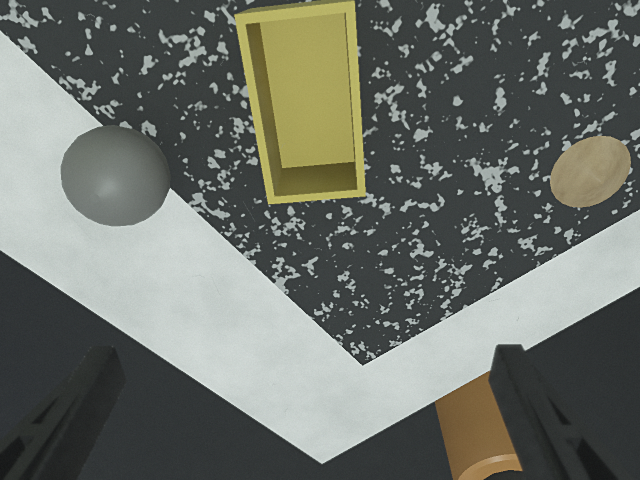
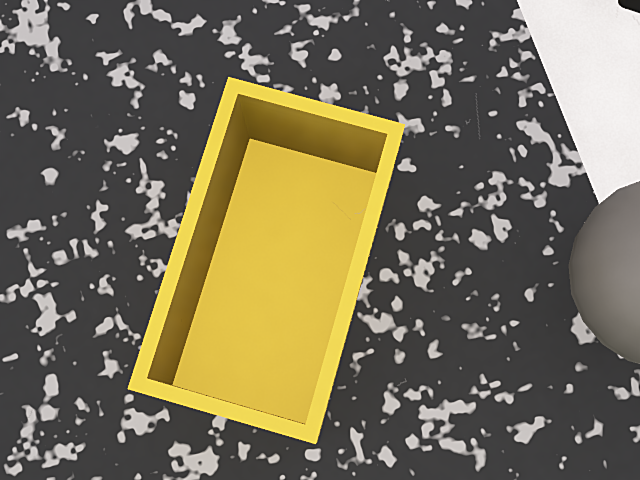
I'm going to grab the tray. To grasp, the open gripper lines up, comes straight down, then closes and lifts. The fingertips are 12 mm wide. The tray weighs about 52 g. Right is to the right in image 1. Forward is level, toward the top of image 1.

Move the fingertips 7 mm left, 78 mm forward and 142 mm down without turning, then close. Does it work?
Yes

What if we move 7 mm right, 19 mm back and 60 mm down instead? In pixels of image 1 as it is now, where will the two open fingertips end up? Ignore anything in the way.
(205, 291) and (454, 288)

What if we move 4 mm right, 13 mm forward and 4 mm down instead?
(132, 319) and (512, 316)

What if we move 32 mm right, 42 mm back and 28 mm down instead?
(258, 389) and (533, 388)

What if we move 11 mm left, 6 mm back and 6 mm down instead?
(99, 363) and (443, 362)

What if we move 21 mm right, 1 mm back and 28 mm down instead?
(217, 306) and (529, 303)

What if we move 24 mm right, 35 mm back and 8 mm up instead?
(215, 465) and (558, 467)

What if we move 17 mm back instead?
(133, 403) and (479, 403)
